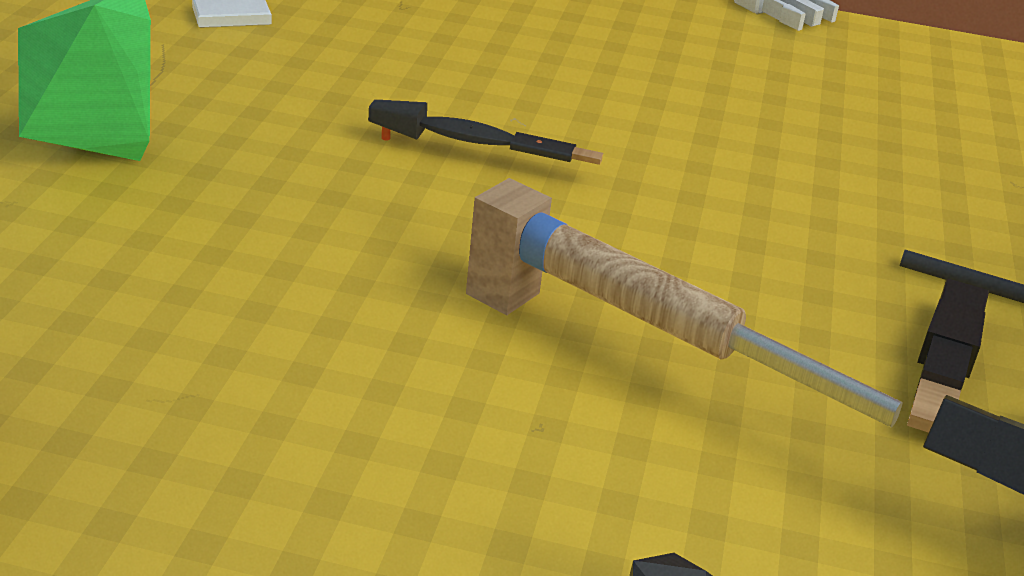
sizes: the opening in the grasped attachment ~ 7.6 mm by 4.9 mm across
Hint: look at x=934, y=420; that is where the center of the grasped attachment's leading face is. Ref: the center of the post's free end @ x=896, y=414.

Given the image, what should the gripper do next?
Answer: Tilt the grasped attachment's tail end 3.1 degrees down in the image and 9.0 degrees toward the camera, pivoting on its leading end. Turn it 28.9 degrees counterclockwise, as seen from its tail end. Shift the grasped attachment 0.3 cm down in the image and 0.3 cm away from the camera. Then push it straight on.
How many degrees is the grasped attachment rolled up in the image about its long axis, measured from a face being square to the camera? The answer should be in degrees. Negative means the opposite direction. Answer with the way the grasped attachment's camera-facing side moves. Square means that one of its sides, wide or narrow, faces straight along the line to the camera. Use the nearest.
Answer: -7.1
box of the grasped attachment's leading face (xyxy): [922, 394, 946, 447]
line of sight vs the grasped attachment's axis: 89.2 degrees
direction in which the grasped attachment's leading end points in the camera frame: [-0.87, -0.38, 0.32]
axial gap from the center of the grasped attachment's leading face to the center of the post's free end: 0.9 cm
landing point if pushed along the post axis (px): x=899, y=403
